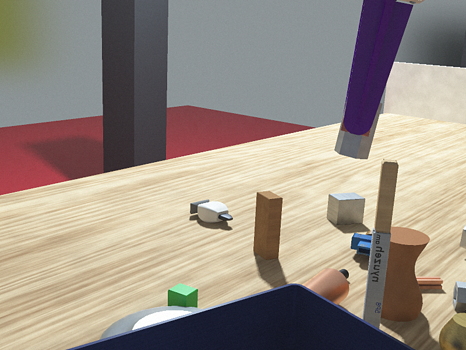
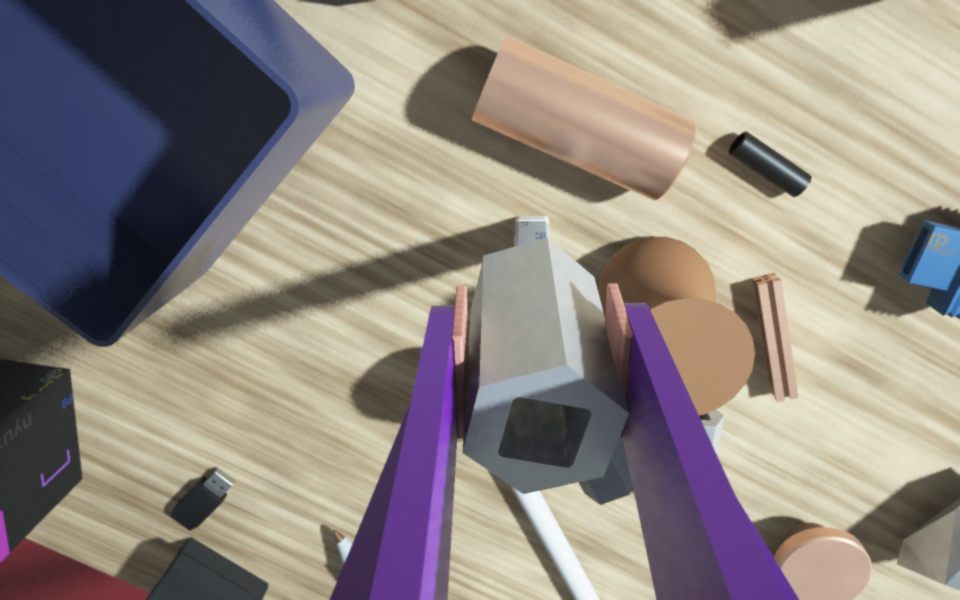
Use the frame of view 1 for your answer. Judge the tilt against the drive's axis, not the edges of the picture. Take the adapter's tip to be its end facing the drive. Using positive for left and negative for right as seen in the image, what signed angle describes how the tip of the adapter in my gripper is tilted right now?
8°
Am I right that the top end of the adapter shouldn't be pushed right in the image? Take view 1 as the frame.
Yes
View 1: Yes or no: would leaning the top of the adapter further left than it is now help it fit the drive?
yes
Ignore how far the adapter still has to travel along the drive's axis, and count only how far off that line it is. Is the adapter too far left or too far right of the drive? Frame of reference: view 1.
left
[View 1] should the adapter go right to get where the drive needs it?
yes
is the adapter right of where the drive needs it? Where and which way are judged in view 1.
no
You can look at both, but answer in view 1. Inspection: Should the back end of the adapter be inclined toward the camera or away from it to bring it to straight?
The back end should be inclined 3° toward the camera.
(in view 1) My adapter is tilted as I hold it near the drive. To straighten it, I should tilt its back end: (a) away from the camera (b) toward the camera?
b
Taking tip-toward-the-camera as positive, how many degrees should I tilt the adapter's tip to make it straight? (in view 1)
-3 degrees
